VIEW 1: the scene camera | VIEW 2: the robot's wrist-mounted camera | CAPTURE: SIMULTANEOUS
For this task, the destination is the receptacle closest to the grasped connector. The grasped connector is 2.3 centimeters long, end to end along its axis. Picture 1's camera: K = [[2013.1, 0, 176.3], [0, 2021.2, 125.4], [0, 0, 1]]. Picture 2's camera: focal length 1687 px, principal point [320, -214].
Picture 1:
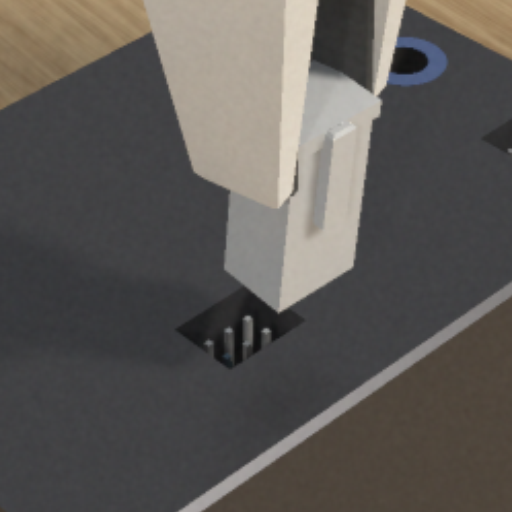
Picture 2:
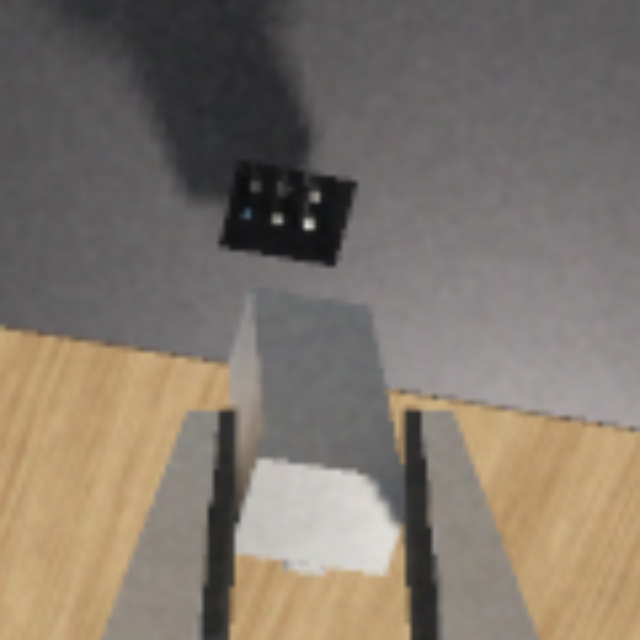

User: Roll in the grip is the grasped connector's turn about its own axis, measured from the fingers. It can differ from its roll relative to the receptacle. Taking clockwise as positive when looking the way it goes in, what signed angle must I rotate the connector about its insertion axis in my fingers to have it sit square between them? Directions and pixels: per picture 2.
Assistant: -15°
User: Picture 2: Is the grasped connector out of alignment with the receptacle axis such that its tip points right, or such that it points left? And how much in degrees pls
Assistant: Right, 2°
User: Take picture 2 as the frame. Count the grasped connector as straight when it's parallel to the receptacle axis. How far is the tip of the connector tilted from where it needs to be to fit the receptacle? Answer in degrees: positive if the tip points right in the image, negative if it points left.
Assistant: +2°
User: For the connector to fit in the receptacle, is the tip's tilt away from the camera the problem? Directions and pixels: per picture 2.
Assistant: No
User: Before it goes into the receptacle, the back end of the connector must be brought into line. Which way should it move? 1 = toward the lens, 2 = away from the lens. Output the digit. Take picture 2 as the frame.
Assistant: 1
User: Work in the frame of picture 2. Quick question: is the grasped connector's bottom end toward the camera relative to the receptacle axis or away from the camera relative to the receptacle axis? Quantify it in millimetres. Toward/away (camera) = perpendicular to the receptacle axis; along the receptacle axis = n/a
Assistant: Away, 6.3 mm
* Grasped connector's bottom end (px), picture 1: [288, 270]
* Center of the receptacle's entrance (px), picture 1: [240, 324]
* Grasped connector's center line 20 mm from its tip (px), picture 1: [303, 126]
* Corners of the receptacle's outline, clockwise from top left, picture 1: [174, 329], [250, 282], [306, 320], [230, 370]
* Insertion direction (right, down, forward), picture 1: [0.04, 0.81, 0.59]
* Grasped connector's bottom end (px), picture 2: [298, 333]
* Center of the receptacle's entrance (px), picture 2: [287, 214]
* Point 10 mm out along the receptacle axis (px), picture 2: [297, 265]
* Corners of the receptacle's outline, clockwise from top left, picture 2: [239, 159], [358, 181], [335, 267], [217, 247]
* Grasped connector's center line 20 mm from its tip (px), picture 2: [318, 489]
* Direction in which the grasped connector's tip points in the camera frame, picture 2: [-0.09, -0.31, 0.95]
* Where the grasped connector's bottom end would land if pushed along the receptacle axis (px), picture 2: [288, 274]
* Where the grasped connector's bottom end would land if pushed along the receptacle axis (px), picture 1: [289, 345]
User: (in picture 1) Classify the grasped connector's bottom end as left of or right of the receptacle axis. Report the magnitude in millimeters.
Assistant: Right, 5.4 mm
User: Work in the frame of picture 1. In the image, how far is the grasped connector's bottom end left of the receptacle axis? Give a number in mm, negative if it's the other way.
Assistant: -5.4
